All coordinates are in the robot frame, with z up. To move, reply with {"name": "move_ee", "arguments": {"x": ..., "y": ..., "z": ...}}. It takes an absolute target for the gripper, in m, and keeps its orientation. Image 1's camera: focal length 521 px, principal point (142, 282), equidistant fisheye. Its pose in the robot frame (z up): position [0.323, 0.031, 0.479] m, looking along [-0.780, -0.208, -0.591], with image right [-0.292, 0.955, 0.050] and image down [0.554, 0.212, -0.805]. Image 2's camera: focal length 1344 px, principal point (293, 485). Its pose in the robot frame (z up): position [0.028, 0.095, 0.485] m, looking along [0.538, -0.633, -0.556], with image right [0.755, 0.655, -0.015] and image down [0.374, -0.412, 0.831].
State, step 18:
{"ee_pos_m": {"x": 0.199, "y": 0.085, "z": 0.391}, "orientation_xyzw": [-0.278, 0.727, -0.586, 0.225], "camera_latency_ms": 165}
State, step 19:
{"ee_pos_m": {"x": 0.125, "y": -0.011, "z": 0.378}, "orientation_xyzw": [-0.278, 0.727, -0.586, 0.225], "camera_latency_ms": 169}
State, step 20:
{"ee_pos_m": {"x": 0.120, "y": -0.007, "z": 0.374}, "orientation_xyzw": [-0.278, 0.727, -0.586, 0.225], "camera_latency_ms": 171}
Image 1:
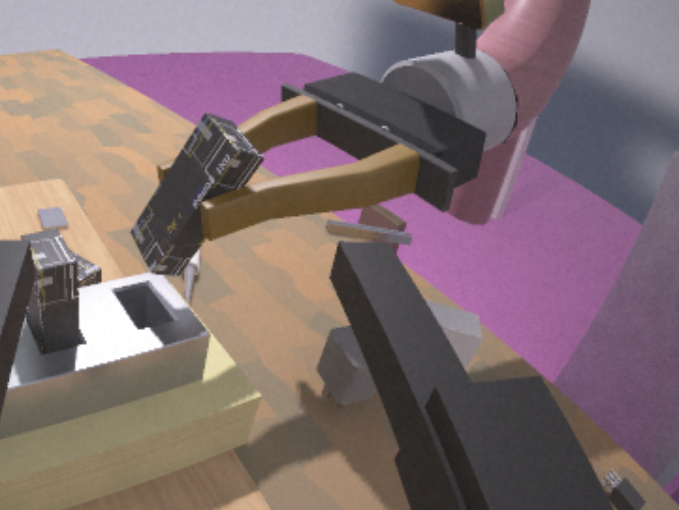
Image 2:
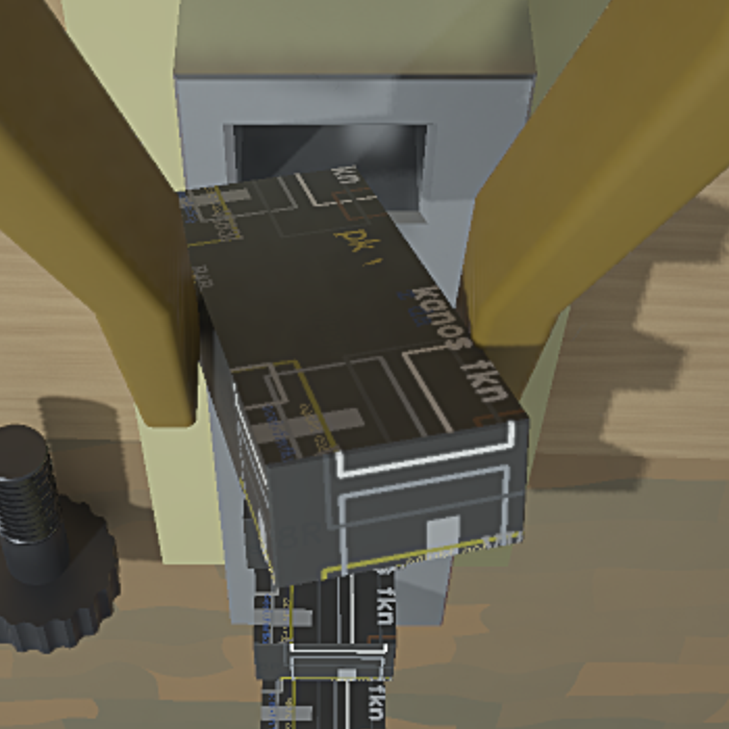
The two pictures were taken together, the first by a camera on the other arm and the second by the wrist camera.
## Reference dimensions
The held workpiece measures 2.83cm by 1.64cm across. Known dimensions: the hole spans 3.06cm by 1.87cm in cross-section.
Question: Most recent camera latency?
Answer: 171 ms
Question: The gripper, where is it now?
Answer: {"x": 0.120, "y": -0.007, "z": 0.374}
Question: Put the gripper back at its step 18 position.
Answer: {"name": "move_ee", "arguments": {"x": 0.199, "y": 0.085, "z": 0.391}}
